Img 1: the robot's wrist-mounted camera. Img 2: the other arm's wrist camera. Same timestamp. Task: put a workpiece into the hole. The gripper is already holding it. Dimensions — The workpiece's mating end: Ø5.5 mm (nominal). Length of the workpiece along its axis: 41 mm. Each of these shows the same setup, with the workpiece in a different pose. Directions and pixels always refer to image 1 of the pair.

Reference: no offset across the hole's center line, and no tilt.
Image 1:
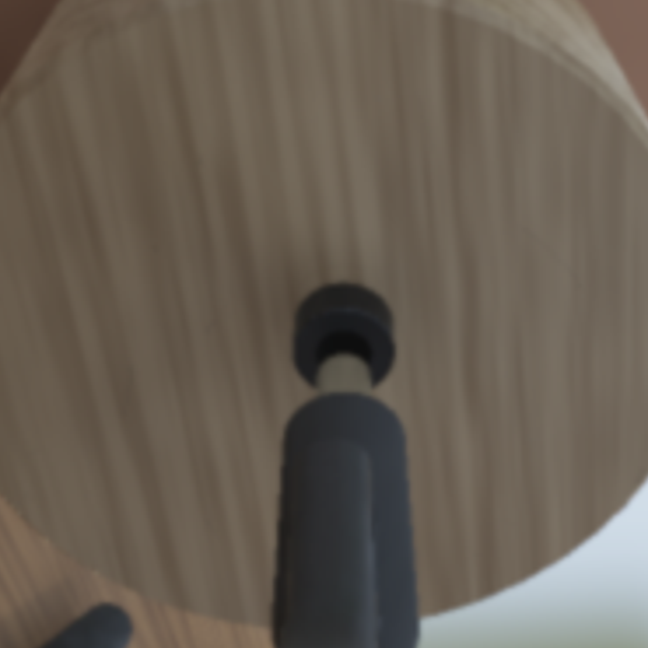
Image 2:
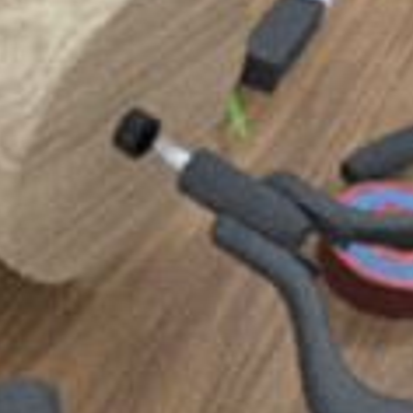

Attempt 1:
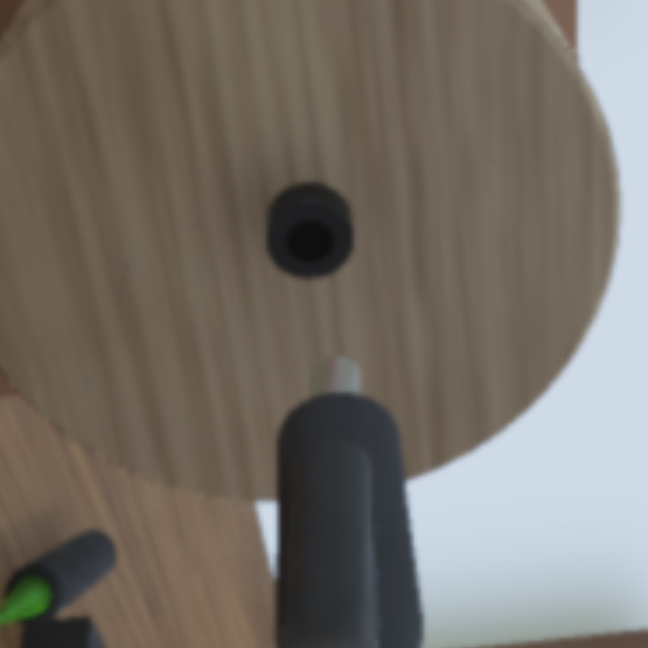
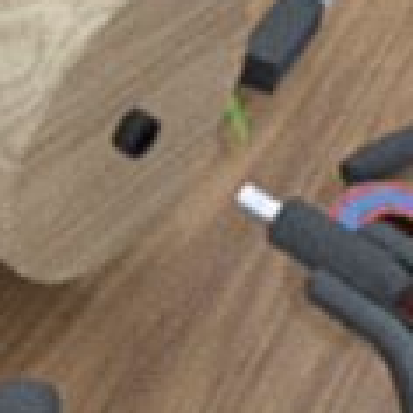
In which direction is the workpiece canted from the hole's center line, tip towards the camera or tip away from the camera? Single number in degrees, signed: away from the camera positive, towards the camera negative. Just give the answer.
0

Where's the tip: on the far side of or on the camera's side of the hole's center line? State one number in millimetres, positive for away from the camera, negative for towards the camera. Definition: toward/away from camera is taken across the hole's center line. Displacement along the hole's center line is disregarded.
-0.1

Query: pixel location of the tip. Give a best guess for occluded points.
(334, 372)

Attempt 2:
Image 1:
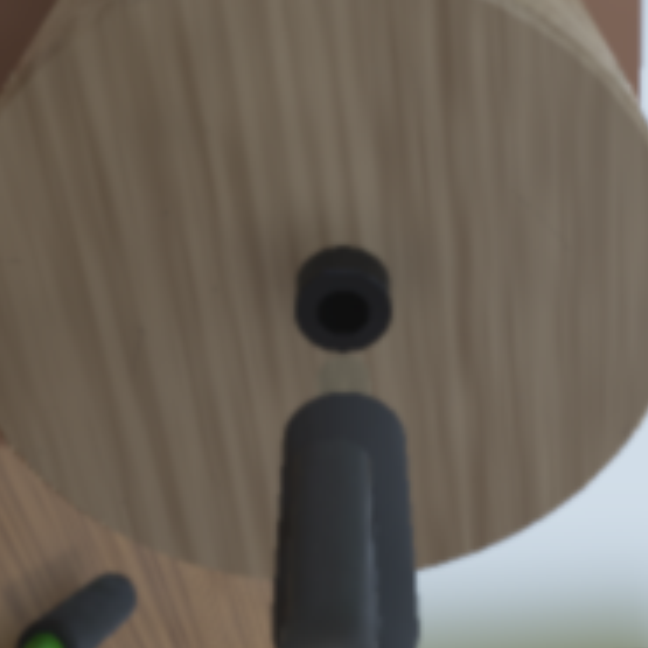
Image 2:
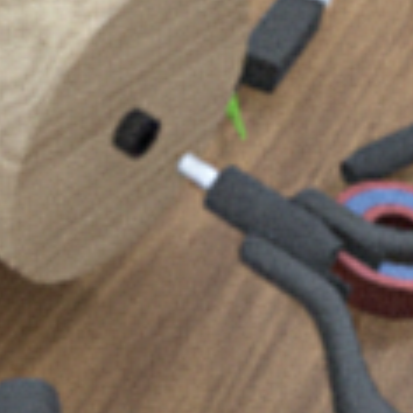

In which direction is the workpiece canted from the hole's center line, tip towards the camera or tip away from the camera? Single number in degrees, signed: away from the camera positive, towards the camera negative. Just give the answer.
0

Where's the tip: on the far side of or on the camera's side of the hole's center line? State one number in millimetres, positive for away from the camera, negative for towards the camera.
0.0

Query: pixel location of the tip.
(343, 372)

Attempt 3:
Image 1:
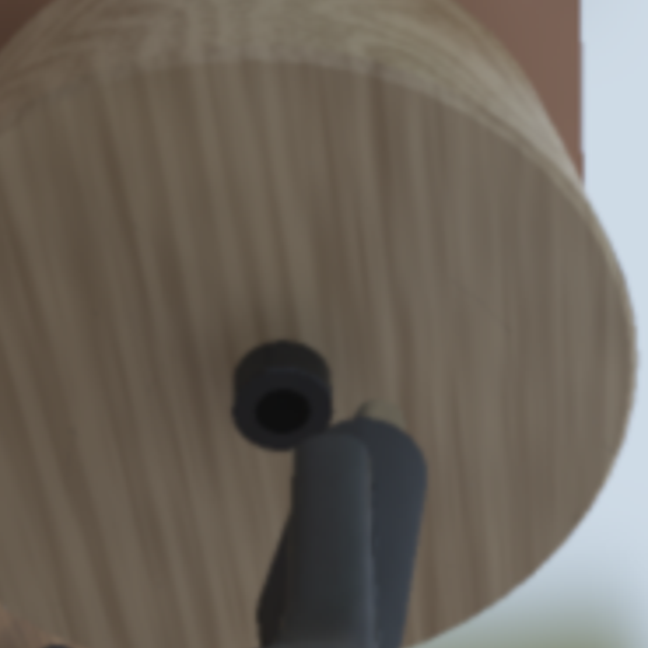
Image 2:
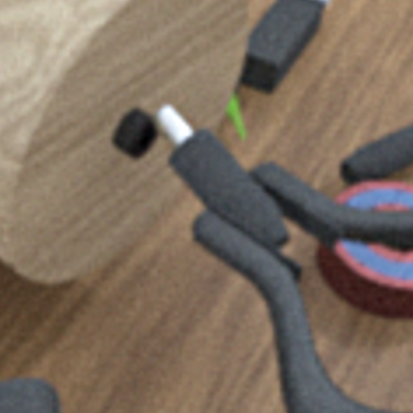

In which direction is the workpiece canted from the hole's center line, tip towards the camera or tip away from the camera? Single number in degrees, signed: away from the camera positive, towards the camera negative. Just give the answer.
11

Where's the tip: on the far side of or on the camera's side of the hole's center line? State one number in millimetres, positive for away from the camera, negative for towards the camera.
-0.7

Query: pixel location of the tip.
(380, 418)
